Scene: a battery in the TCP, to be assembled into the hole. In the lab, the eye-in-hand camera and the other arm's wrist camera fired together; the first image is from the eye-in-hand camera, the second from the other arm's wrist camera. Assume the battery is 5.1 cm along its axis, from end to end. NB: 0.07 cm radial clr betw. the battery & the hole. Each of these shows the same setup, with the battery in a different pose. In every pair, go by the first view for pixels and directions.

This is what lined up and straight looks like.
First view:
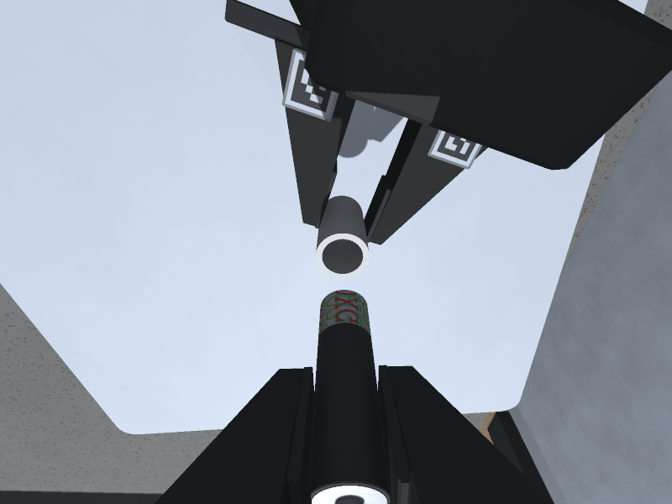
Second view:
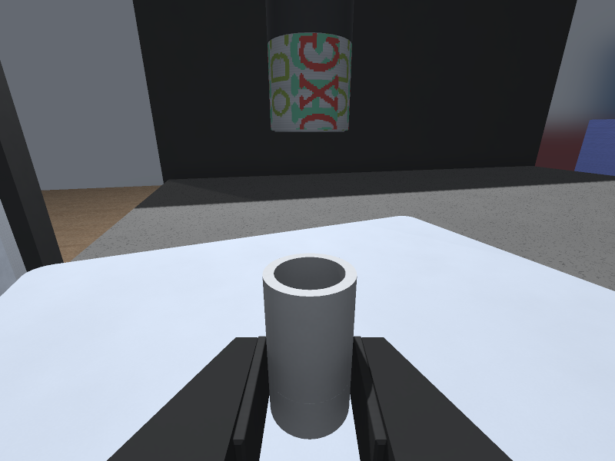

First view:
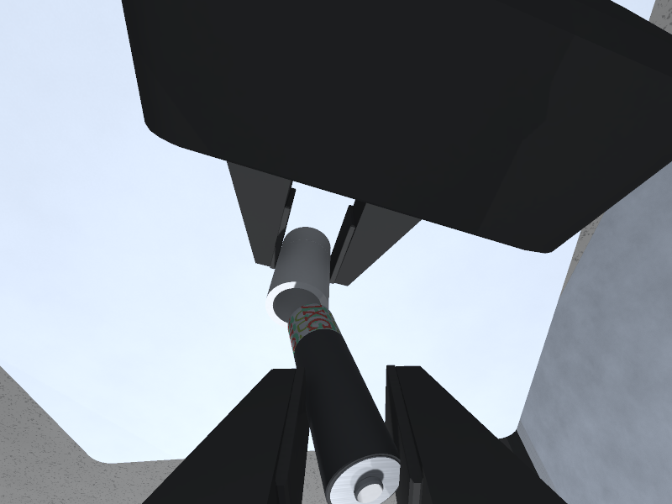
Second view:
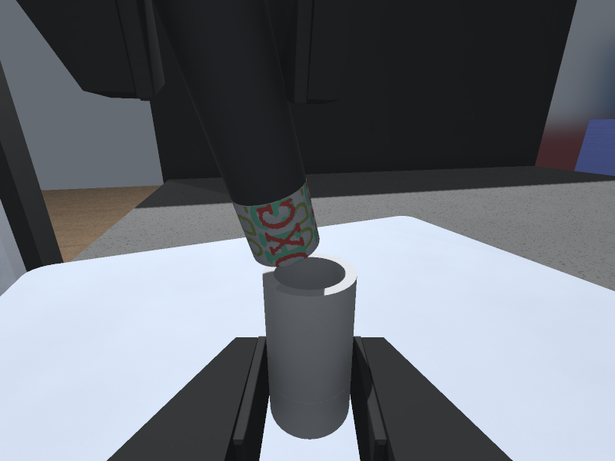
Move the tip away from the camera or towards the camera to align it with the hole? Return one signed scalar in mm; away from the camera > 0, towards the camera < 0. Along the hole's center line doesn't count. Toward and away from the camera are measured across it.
-0.4

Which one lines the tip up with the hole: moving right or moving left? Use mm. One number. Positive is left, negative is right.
4.9

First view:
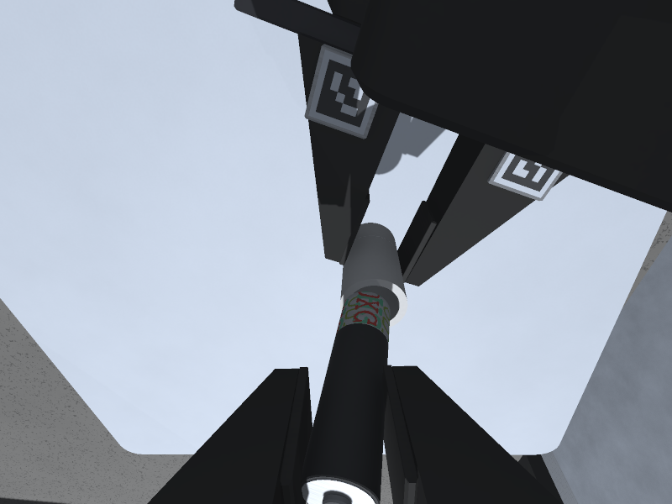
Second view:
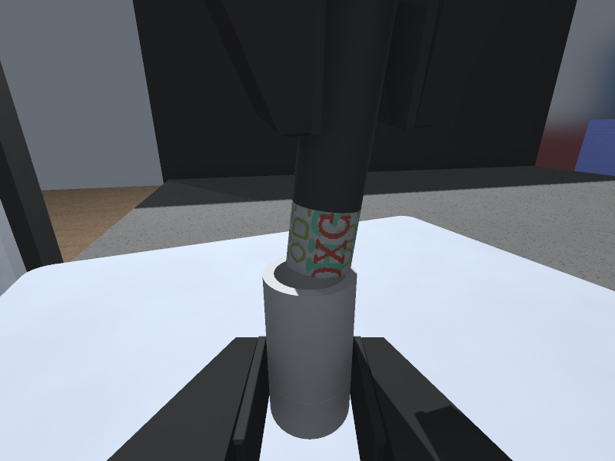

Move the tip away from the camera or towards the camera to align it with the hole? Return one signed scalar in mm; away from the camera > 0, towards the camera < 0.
-0.5

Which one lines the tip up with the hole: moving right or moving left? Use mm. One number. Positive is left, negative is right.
-2.2

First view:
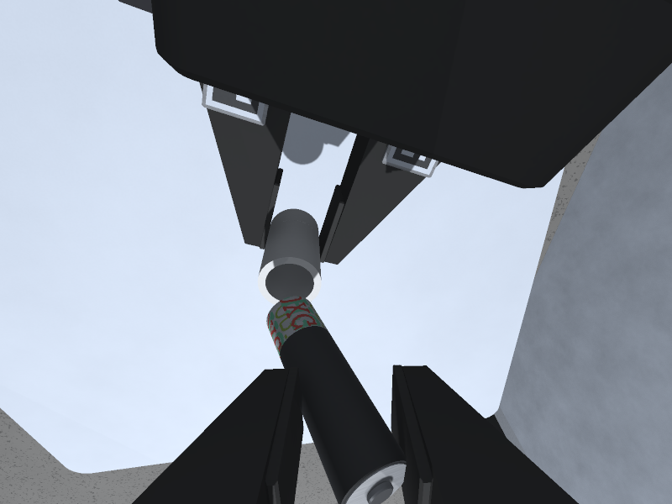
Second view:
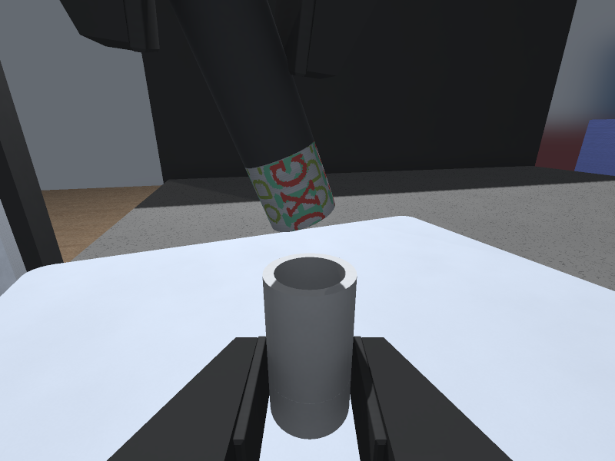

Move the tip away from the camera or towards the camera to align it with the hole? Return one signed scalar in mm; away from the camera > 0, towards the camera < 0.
-2.7

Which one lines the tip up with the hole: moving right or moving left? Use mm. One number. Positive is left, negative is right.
0.8

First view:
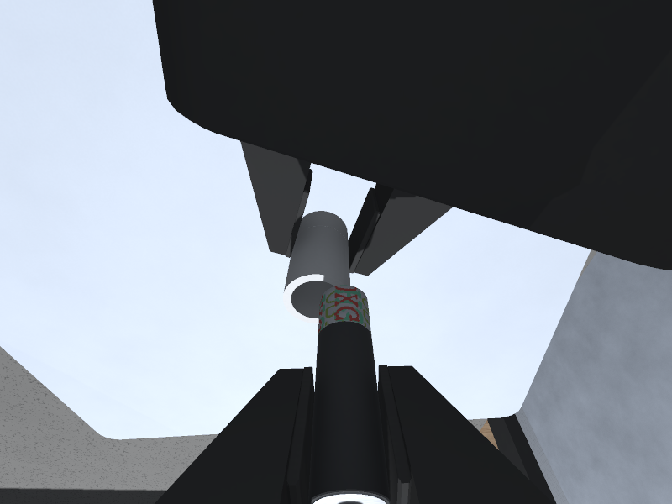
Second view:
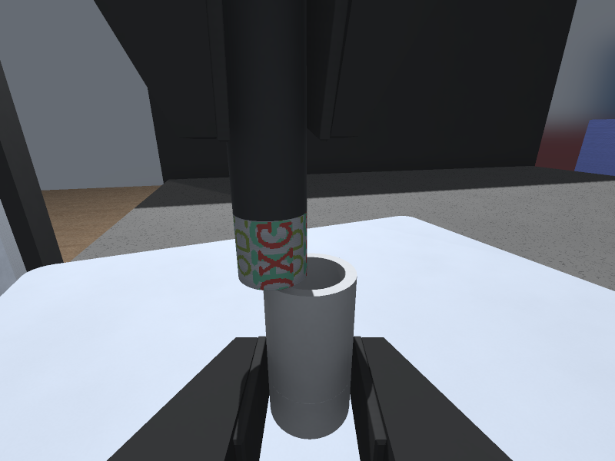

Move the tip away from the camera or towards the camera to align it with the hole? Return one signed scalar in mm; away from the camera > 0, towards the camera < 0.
-0.1

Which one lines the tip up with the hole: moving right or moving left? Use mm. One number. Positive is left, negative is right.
8.0
